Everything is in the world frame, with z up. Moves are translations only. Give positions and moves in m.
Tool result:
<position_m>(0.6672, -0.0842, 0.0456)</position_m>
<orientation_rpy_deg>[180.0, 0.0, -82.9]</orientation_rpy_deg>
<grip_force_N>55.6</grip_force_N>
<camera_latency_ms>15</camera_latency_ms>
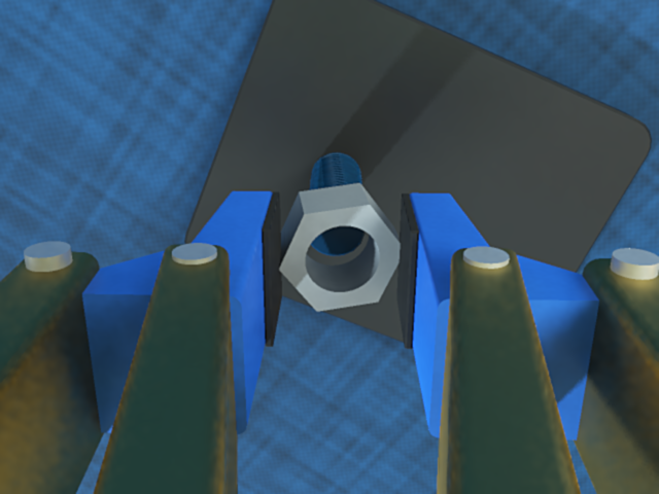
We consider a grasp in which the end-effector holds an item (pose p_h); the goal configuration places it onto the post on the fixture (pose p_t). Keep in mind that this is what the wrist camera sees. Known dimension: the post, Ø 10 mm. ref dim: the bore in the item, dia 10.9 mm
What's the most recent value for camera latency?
15 ms
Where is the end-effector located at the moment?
(0.6672, -0.0842, 0.0456)
